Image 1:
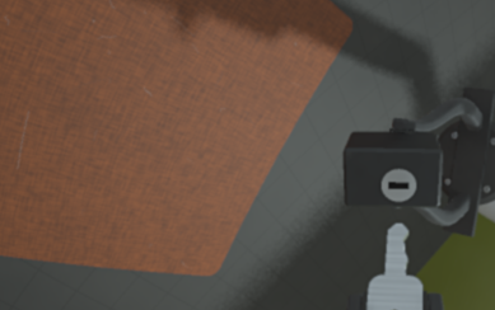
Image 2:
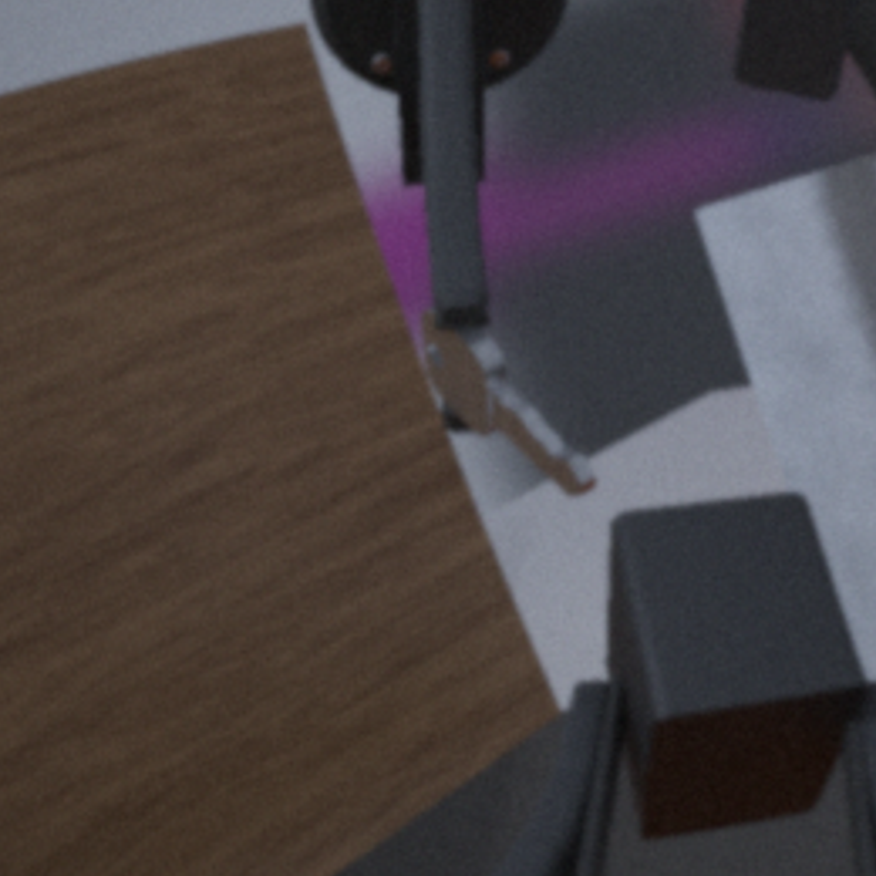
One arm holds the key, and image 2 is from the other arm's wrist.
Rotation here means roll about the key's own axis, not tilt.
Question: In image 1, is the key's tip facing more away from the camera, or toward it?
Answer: away
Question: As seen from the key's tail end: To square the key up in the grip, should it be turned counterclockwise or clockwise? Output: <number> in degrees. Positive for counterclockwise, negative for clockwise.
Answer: -0.9
